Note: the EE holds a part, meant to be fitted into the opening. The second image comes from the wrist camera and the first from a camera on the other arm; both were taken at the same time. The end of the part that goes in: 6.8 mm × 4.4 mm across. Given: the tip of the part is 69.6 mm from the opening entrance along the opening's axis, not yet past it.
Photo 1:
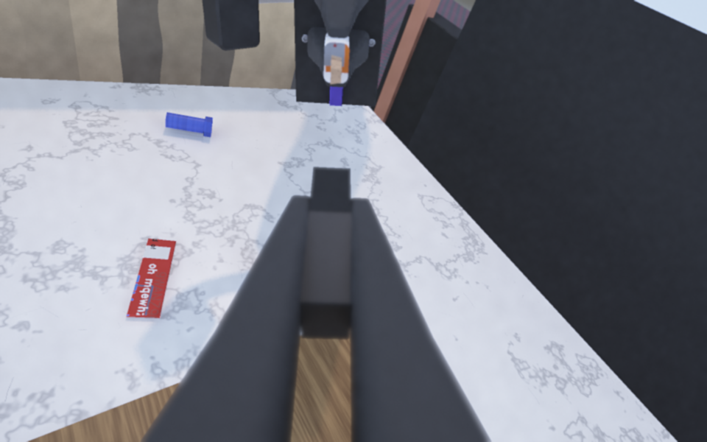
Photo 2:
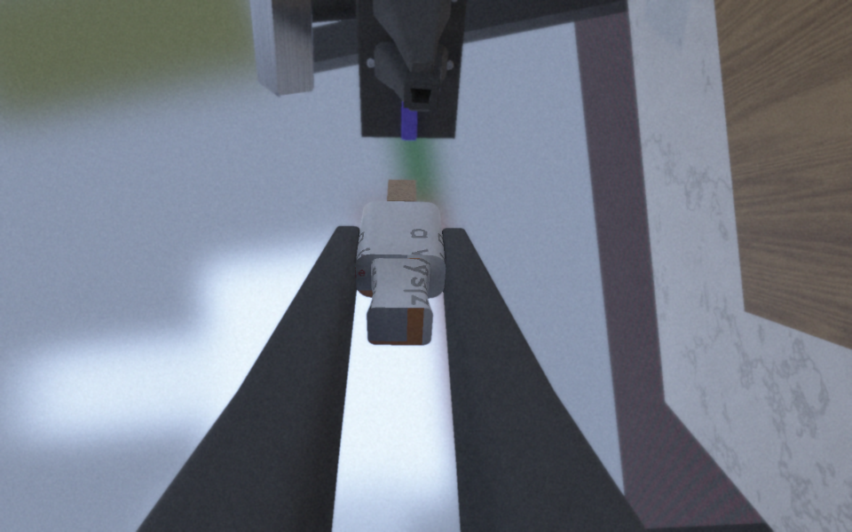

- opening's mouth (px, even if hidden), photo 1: (331, 185)
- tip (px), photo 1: (335, 76)
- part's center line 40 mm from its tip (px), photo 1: (336, 47)
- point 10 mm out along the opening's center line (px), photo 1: (332, 164)
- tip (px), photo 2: (401, 187)
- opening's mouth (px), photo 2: (421, 96)
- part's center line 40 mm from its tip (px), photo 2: (400, 289)
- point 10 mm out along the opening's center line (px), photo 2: (419, 105)
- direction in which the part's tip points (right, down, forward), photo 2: [-0.03, -0.60, 0.80]
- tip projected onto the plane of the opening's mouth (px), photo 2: (420, 96)
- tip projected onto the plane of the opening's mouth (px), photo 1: (331, 184)
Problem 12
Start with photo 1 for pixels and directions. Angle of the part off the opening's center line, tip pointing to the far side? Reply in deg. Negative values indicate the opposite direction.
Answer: -5
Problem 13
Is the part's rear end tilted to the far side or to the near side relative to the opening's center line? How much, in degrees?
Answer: far side, 5 degrees
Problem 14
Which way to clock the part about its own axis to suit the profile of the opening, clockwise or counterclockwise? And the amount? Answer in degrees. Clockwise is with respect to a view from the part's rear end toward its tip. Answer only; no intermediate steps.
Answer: 0 degrees
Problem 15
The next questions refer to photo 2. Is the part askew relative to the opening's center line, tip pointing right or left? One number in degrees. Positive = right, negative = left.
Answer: -5
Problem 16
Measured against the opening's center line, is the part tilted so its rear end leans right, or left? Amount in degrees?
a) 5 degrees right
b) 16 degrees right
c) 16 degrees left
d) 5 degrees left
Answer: a
